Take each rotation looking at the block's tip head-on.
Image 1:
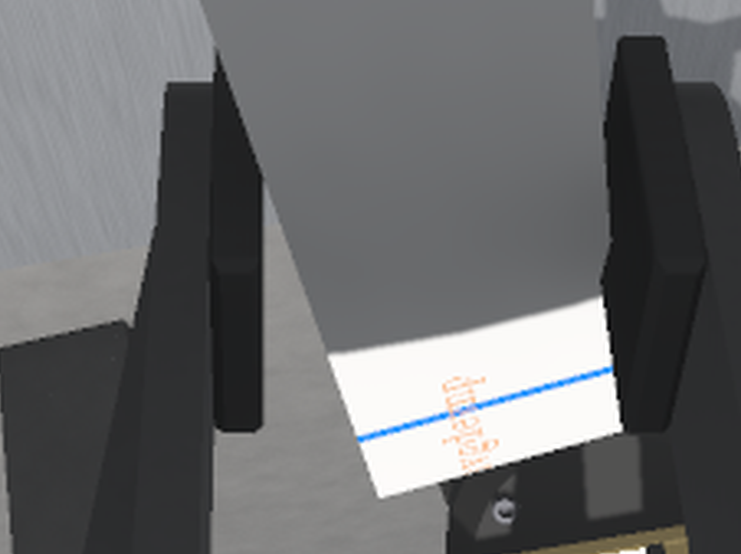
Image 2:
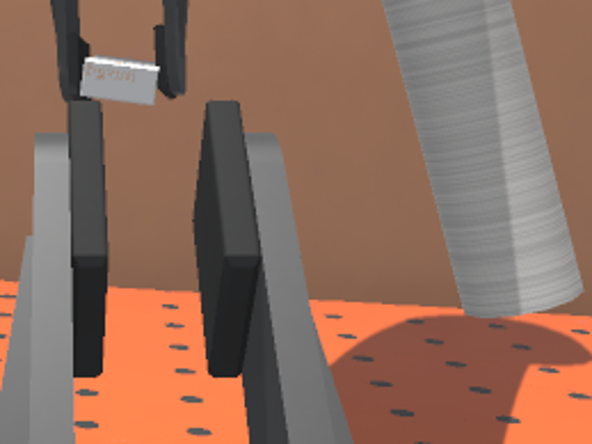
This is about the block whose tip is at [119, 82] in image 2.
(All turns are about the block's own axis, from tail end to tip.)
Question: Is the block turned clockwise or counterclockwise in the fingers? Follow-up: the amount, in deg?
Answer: 13° clockwise

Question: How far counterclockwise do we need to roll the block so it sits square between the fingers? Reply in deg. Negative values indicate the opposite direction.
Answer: 13
